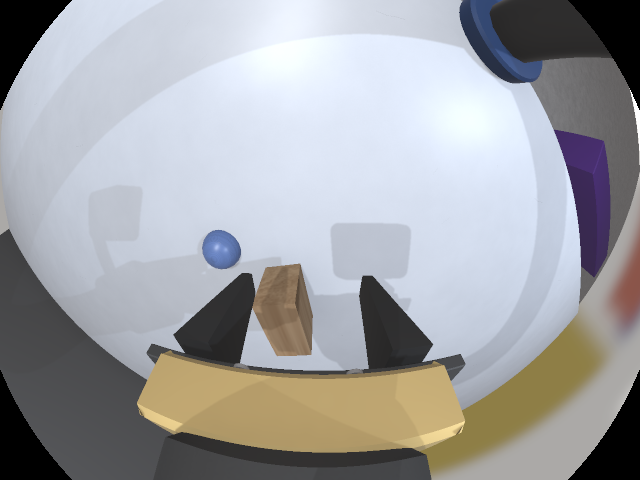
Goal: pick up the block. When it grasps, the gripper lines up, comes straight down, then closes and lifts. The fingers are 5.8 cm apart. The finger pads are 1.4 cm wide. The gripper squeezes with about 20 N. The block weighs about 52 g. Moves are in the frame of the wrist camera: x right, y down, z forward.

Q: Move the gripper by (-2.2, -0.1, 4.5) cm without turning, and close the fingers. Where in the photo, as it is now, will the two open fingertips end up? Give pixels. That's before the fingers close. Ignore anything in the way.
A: (244, 270) and (319, 272)

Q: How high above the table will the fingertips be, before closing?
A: 1.7 cm

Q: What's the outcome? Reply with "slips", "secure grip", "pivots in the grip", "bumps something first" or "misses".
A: secure grip
